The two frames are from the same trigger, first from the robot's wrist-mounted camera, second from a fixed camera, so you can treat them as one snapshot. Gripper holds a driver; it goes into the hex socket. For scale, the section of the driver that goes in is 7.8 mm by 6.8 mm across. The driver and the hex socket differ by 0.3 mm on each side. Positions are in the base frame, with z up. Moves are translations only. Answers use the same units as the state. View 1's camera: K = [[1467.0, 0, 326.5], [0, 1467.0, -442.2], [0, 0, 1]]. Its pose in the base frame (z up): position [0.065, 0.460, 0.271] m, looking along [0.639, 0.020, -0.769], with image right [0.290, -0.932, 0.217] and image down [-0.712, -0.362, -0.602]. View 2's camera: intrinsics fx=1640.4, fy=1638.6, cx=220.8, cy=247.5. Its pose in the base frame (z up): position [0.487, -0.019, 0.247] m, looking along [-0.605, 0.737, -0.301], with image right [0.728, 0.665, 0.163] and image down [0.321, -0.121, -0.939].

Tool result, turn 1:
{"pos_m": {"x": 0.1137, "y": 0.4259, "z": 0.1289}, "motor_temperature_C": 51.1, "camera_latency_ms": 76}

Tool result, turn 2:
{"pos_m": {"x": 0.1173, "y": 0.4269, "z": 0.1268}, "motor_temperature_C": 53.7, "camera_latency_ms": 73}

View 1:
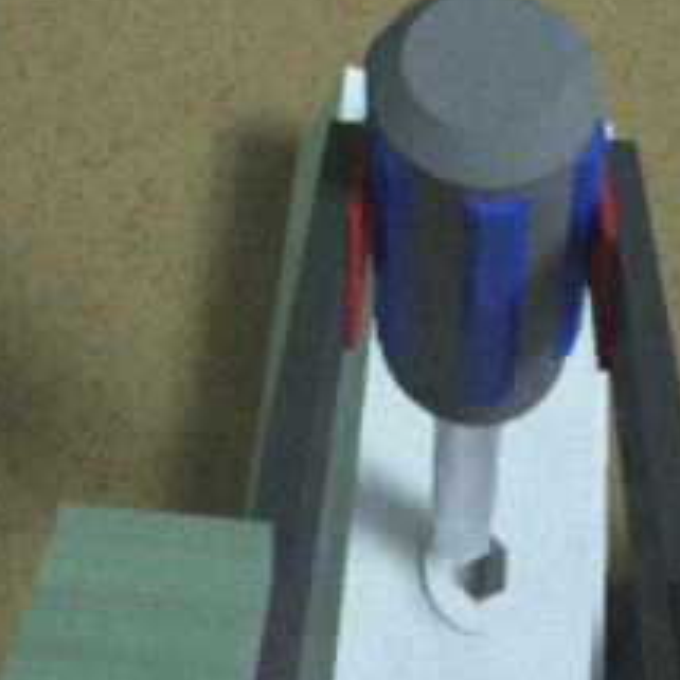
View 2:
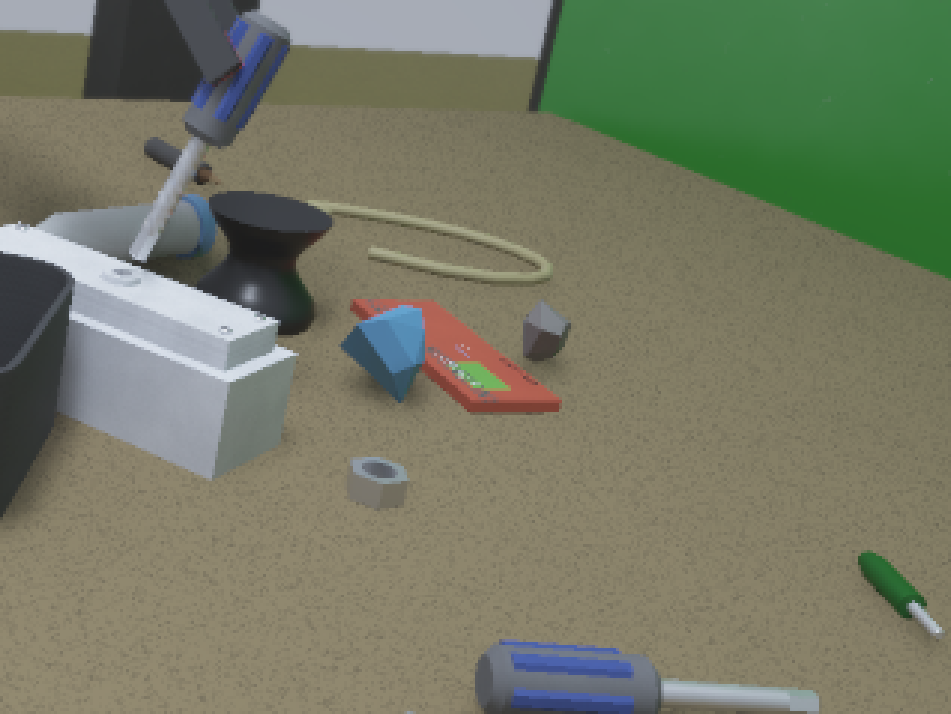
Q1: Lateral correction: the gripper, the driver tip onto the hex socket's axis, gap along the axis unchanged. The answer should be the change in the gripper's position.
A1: {"x": -0.0016, "y": -0.0045, "z": 0.0000}

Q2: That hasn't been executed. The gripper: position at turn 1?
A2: {"x": 0.1137, "y": 0.4259, "z": 0.1289}

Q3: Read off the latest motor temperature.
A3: 53.7 C

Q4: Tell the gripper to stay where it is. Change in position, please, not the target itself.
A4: {"x": 0.0000, "y": 0.0000, "z": 0.0000}
